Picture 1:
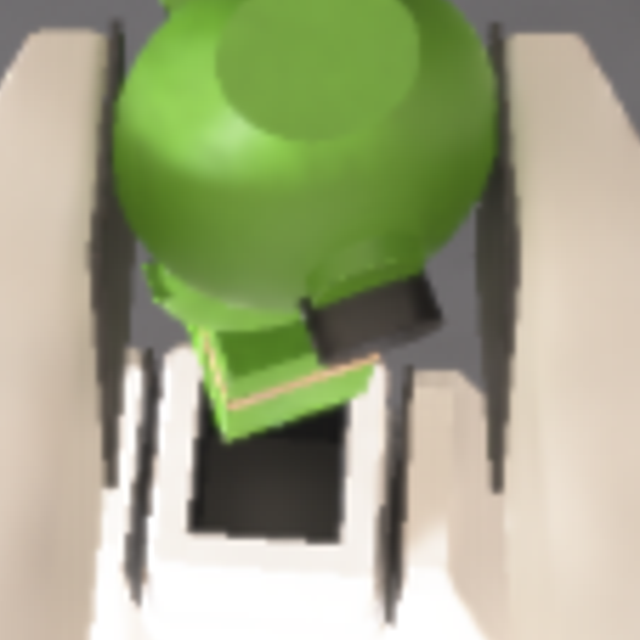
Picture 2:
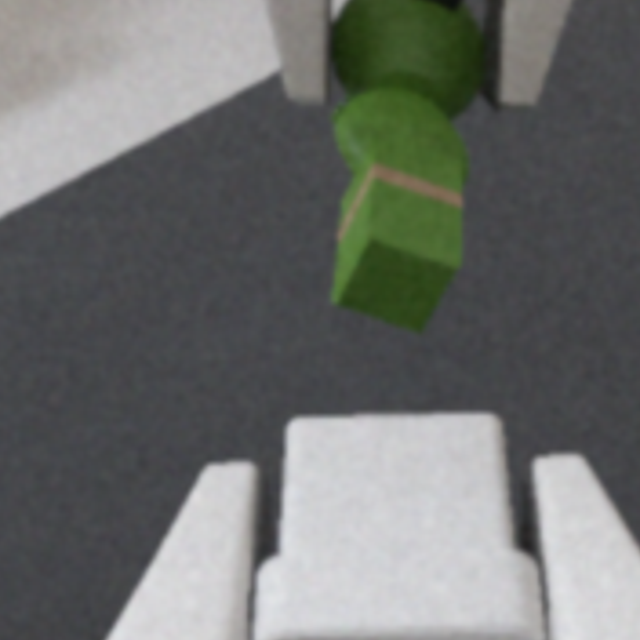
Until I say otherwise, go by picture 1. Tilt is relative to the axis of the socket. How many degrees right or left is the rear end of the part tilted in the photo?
3° right.
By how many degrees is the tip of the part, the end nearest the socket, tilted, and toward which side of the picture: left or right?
3° to the left
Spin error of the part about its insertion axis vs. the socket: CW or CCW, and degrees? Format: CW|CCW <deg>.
CCW 23
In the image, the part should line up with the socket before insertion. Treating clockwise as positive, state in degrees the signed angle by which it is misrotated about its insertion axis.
-23°
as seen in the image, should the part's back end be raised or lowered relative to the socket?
it should be raised.
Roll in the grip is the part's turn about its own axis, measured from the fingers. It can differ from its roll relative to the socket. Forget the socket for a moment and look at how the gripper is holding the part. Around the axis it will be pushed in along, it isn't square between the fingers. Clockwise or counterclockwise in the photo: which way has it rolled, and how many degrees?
counterclockwise, 20 degrees
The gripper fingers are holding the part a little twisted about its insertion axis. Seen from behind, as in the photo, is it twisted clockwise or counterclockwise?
Counterclockwise
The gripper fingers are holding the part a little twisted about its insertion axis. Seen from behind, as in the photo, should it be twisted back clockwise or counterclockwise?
Clockwise
